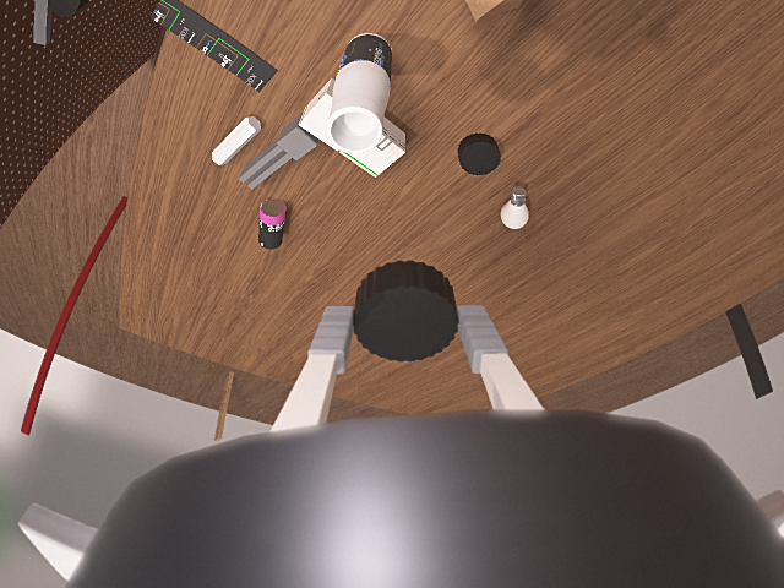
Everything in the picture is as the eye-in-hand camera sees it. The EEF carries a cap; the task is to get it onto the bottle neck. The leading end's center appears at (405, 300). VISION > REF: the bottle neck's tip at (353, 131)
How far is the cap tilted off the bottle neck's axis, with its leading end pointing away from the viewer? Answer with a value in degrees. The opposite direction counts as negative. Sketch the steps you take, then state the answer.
If it were straight, the cap would be seen about 56° from end-on
It's seen about 41° from end-on
Its back end leans 56 - 41 = 15° toward the viewer, so its leading end points away from the viewer
Answer: 15
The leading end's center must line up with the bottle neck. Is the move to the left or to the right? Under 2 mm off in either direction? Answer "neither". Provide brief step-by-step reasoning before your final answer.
Leading end at (405, 300), bottle neck at (353, 131)
Gap along the axis ≈ 93.1 mm
Pushed straight on, it lands at (404, 152)
Its miss has a component of 51.9 px to the right
Scale that way ≈ 1.94 px/mm
Offset = 51.9 / 1.94 = 26.8 mm
Answer: left
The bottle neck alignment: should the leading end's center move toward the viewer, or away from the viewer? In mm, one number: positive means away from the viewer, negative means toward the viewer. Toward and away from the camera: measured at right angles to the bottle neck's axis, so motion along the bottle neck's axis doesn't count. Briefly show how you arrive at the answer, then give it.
Leading end at (405, 300), bottle neck at (353, 131)
Gap along the axis ≈ 93.1 mm
Pushed straight on, it lands at (404, 152)
Its miss has a component of 17.5 px away from the viewer
Scale that way ≈ 1.58 px/mm
Offset = 17.5 / 1.58 = 11.1 mm
Answer: -11.1
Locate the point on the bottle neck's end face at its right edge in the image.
(381, 133)
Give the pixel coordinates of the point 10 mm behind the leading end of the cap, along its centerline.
(405, 319)
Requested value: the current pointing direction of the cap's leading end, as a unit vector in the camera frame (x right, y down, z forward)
[0.00, -0.64, 0.76]
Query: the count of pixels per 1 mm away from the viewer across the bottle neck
1.6
